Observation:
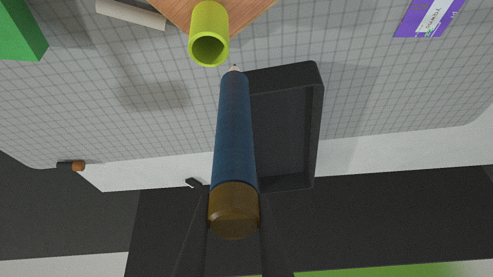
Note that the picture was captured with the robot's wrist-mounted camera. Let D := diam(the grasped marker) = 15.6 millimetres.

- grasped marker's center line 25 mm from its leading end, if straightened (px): [235, 92]
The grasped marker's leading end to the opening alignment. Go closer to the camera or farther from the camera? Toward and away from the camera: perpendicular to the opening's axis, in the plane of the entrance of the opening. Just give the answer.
closer
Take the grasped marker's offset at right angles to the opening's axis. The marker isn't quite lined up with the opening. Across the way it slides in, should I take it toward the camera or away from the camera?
toward
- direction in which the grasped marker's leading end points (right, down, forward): [-0.03, -0.63, 0.77]
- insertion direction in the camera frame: [-0.06, -0.81, 0.58]
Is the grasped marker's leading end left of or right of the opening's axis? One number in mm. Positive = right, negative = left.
16.6
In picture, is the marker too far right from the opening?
Yes
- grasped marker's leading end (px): [234, 65]
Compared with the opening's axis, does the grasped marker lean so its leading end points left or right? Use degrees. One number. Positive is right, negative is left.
2
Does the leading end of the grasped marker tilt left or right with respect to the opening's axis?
right
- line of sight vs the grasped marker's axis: 23°
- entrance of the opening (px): [208, 50]
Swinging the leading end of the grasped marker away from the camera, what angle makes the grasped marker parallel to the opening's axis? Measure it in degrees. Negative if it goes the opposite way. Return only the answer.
-15
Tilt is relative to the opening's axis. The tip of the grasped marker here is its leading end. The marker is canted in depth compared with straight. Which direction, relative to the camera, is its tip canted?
Away from the camera
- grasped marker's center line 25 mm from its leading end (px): [234, 83]
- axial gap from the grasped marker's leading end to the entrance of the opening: 11.6 mm
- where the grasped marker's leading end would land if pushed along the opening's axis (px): [234, 53]
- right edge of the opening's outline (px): [225, 51]
